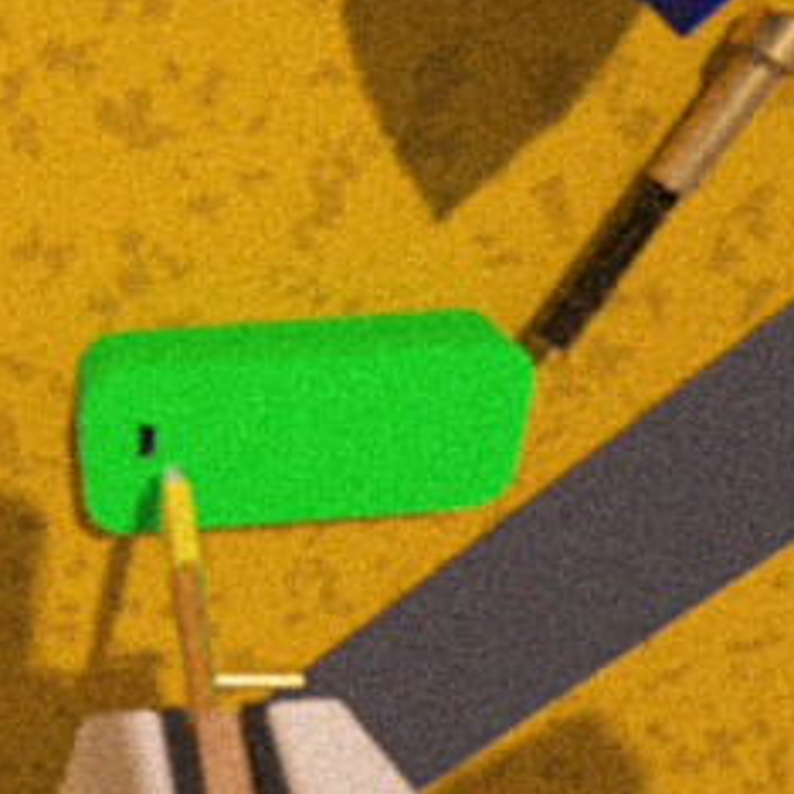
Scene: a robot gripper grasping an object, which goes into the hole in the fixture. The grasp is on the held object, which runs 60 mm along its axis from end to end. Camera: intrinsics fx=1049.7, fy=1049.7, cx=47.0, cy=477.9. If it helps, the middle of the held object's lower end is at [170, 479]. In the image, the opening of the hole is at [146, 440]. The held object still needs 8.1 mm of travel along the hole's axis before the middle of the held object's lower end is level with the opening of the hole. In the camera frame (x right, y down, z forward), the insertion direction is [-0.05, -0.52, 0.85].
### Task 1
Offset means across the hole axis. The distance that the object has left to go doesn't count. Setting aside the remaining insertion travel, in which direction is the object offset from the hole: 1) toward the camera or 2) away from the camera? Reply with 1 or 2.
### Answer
2
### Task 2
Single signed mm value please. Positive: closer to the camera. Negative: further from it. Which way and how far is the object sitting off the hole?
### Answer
-2
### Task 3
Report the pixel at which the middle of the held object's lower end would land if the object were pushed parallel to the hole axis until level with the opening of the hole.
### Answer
[161, 447]
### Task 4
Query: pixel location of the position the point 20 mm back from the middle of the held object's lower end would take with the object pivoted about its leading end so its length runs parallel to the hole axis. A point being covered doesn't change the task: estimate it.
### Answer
[199, 576]
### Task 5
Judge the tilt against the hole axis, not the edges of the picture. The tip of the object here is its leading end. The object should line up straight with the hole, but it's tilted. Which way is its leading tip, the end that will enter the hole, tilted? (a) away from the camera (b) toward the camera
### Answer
b
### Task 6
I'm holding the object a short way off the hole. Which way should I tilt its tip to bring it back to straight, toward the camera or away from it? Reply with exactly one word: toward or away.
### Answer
away
